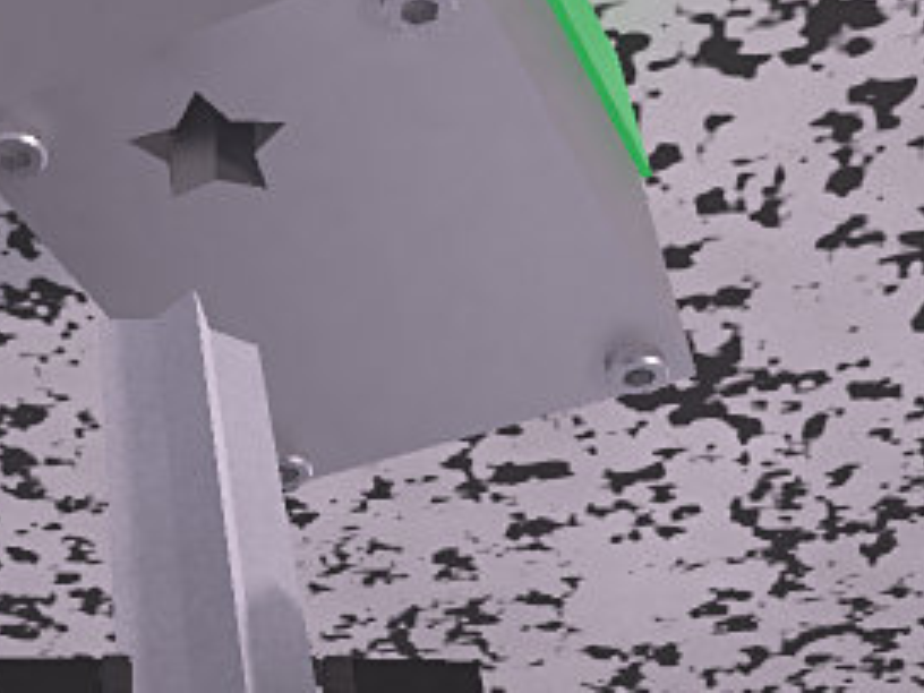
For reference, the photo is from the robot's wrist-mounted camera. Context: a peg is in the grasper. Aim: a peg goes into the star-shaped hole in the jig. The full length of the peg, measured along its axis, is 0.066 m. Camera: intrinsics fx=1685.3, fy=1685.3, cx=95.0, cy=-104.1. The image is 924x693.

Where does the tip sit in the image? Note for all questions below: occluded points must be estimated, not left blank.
(171, 347)

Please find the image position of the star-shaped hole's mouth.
(209, 149)

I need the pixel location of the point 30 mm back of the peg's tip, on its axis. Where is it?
(200, 621)

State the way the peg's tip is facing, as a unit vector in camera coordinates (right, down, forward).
[-0.03, -0.46, 0.89]

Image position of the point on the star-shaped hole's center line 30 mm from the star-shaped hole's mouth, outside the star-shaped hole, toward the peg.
(215, 402)

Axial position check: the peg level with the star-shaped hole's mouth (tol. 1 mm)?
No

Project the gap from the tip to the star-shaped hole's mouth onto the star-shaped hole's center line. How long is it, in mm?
22.9 mm

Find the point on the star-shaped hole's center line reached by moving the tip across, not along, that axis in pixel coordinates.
(213, 335)

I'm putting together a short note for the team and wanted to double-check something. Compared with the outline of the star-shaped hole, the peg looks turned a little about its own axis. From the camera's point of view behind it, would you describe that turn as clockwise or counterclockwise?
Clockwise

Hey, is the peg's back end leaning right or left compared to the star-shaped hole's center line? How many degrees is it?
Right, 4.4 degrees

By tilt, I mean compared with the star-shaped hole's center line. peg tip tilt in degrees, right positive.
-4.4

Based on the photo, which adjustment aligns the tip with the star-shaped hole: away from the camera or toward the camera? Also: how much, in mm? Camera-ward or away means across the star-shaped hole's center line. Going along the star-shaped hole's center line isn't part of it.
Toward, 1.8 mm

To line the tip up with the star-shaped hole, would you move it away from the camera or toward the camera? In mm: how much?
Toward, 1.8 mm

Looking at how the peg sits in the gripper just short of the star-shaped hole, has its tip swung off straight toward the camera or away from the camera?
Its tip has swung 11.4° away from the camera.

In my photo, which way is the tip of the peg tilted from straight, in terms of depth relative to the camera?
Away from the camera
